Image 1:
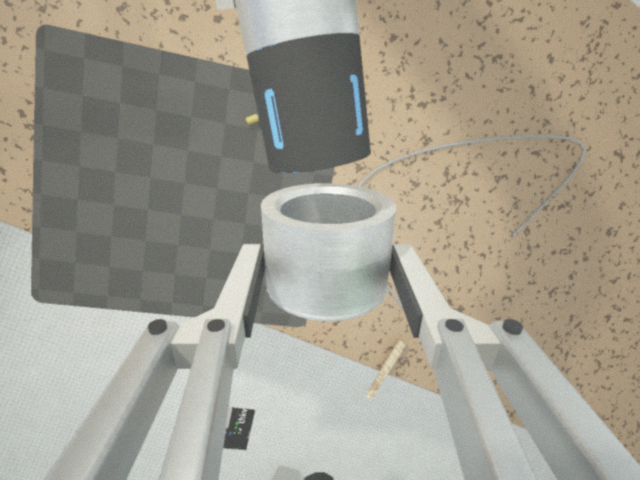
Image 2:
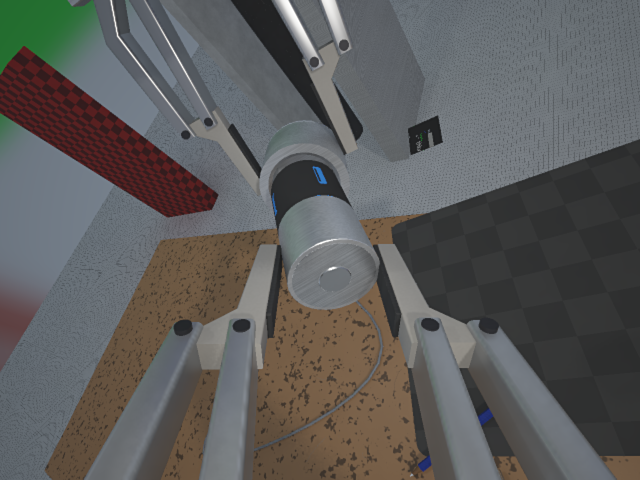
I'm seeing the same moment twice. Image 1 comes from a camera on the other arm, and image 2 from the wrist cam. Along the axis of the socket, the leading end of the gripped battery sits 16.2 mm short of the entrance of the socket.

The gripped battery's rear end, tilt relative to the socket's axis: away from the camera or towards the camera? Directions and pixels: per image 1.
away

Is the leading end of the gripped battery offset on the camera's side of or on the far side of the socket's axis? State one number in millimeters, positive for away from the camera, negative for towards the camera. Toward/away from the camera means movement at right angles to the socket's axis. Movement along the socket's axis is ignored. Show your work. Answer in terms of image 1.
Image 1: tip at (319, 161), socket at (328, 202)
Image 2: tip at (305, 191), socket at (304, 186)
Let g be the gap along the axis, d the offset away from image 1's camera, and s the offset to the right in image 1
s ≈ -3.0 mm
In image 1 it looks 13.3 mm out along the axis: 0.94 g + 0.34 d = 13.3
In image 2 it looks 2.3 mm out along the axis: 0.48 g + 0.78 d + 0.4 s = 2.3
Solving: g = 16.1 mm, d = -5.4 mm
So: -5.4

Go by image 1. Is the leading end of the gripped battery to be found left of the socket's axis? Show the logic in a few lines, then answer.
Tip at (319, 161), socket at (328, 202)
Gap along the axis ≈ 16.2 mm
Pushed straight in, it lands at (319, 208)
Its miss has a component of 8.6 px left
Scale that way ≈ 2.85 px/mm
Offset = 8.6 / 2.85 = 3.0 mm
So: yes

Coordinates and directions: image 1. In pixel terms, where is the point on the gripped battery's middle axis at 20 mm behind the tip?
(309, 95)

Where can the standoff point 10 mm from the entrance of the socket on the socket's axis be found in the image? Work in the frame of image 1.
(328, 175)

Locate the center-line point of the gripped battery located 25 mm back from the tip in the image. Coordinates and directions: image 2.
(314, 220)

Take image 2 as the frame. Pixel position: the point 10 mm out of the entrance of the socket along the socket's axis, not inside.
(304, 196)

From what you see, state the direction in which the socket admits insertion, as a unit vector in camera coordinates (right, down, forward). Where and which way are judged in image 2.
[0.00, -0.61, 0.79]

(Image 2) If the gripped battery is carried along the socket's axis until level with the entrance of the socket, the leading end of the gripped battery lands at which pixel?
(305, 176)

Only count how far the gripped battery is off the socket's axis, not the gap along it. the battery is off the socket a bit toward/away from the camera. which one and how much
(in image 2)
toward, 6.1 mm

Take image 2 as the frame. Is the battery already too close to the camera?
Yes
